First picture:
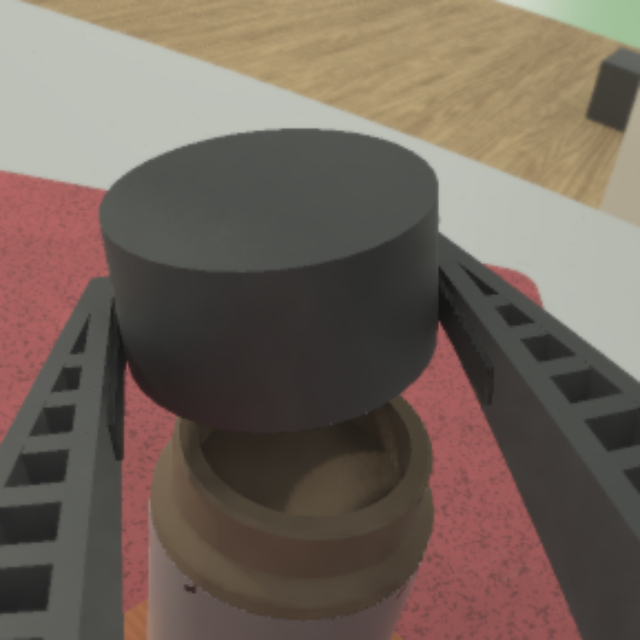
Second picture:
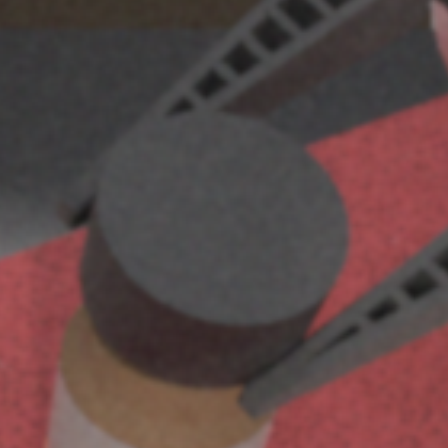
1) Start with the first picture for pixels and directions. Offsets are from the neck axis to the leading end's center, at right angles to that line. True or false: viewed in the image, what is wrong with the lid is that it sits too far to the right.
False
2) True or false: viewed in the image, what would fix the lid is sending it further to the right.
True
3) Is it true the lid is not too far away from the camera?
No
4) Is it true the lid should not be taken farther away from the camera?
Yes
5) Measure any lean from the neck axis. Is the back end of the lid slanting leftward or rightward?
It slants leftward.
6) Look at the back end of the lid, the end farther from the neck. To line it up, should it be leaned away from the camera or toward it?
Toward it
